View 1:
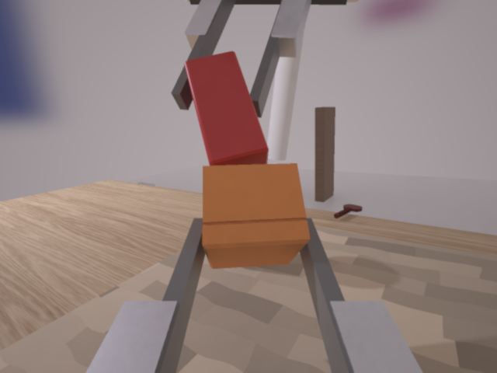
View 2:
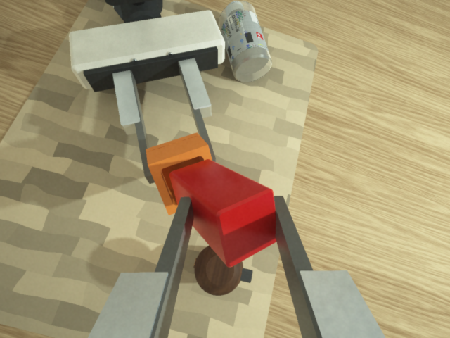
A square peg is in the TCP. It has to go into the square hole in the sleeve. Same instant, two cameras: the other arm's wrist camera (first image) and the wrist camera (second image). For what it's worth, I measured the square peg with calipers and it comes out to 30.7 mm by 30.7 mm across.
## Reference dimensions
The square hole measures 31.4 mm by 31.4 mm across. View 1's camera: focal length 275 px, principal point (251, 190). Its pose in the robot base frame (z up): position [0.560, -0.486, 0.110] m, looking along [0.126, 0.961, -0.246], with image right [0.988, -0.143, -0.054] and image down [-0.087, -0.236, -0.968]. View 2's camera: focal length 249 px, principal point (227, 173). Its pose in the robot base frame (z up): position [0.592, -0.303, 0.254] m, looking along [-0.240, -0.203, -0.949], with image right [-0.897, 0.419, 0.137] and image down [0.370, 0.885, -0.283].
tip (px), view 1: (240, 170)
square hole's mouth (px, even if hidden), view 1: (248, 186)
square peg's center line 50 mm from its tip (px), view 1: (219, 98)
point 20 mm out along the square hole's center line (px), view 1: (245, 154)
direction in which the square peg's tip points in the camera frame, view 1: [0.27, 0.89, -0.36]
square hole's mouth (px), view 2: (187, 181)
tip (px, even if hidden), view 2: (194, 185)
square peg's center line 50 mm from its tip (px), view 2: (230, 212)
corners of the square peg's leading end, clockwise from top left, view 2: (170, 173), (208, 159), (216, 195), (180, 210)
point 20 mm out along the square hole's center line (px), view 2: (193, 193)
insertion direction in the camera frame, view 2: [-0.32, -0.38, 0.87]
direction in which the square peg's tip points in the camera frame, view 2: [-0.49, -0.25, 0.84]
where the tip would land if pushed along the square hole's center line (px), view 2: (191, 179)
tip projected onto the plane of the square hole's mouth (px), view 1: (242, 186)

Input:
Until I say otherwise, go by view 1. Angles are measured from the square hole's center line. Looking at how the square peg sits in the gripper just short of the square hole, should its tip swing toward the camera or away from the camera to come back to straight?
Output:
Its tip should swing 5° toward the camera.

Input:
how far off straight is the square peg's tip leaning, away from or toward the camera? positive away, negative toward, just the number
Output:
+5°

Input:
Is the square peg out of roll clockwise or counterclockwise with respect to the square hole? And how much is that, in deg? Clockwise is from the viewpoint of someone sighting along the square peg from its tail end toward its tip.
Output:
clockwise, 5 degrees

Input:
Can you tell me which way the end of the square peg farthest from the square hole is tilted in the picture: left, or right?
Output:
Left

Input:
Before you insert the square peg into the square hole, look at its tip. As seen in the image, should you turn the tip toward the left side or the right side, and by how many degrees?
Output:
The left side, 11 degrees

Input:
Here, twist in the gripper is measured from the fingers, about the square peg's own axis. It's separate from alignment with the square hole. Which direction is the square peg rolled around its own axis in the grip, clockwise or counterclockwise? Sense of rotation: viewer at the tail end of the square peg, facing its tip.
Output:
counterclockwise

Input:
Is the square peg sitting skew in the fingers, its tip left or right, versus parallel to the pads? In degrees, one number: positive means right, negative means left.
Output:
29

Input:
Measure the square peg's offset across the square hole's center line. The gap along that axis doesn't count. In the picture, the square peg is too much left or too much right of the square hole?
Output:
Too much left

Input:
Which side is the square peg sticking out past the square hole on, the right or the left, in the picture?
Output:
left

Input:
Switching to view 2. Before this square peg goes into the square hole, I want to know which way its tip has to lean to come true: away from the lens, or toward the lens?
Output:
Toward the lens

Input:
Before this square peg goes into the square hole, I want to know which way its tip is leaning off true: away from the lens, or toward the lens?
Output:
Away from the lens
